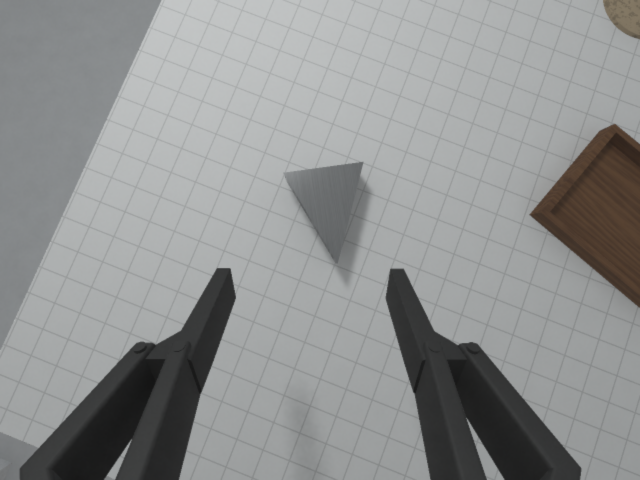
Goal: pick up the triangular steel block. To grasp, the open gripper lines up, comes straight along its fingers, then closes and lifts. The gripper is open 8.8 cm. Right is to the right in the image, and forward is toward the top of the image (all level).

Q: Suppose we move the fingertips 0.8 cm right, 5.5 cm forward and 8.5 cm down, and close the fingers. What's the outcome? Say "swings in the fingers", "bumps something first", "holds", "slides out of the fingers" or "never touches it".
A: slides out of the fingers
